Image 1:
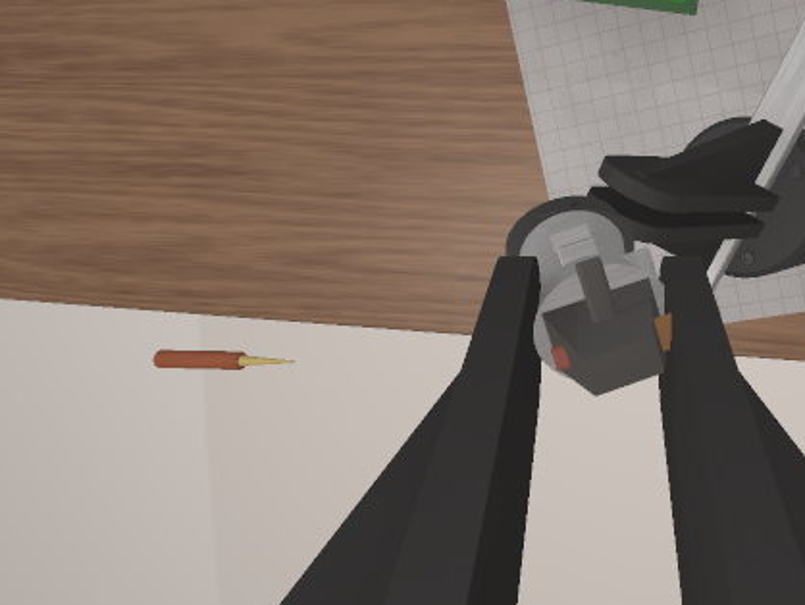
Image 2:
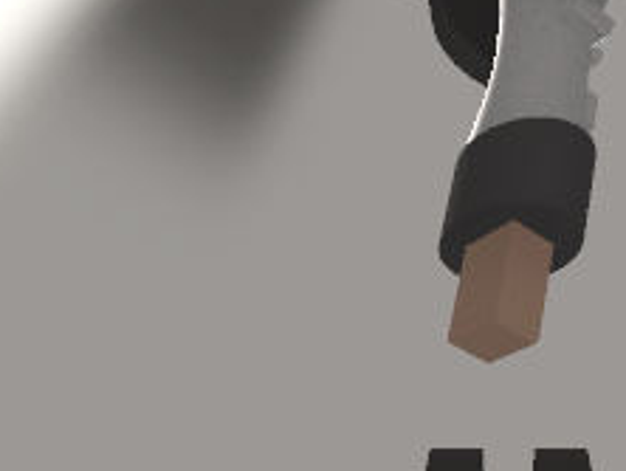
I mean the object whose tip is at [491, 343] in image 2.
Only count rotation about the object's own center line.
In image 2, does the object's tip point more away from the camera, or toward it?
Toward
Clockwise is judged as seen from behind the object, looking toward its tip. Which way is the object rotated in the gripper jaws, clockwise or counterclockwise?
Counterclockwise
